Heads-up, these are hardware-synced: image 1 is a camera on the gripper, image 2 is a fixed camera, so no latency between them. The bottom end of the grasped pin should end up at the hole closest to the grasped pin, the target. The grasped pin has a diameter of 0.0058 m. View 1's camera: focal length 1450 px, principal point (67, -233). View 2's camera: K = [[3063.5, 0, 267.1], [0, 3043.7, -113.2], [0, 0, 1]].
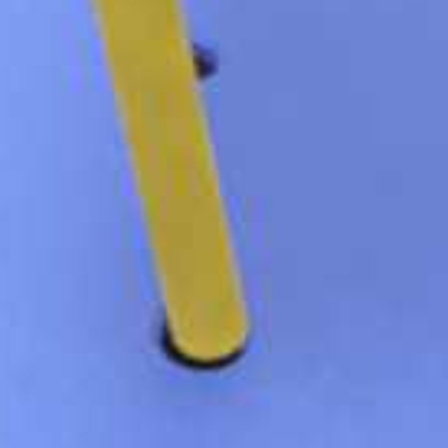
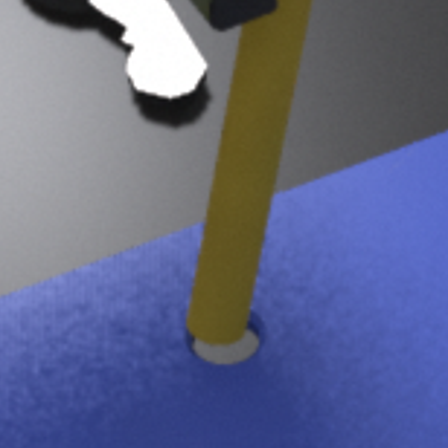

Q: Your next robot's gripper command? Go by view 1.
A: Swing the grasped pin's rear end 11.8° to the right, pivoting on its tip. Shift the grasped pin 0.8 mm to the left and 0.6 mm further from the camera. Then guide it straight in.
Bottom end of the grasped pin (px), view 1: (211, 331)
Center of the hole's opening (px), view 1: (201, 331)
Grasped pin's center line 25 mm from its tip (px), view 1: (152, 68)
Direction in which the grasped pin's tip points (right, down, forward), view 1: [0.21, 0.89, 0.40]
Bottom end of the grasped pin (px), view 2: (215, 327)
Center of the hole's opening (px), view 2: (225, 334)
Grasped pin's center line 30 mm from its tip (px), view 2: (262, 85)
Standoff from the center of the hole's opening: 0.7 mm
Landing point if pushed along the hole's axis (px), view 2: (215, 332)
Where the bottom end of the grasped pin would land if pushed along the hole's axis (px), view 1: (210, 338)
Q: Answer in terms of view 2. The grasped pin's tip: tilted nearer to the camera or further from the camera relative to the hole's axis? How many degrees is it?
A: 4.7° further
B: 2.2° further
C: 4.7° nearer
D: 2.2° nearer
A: C
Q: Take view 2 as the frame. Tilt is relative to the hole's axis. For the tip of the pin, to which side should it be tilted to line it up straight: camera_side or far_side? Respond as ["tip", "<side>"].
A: ["tip", "far_side"]
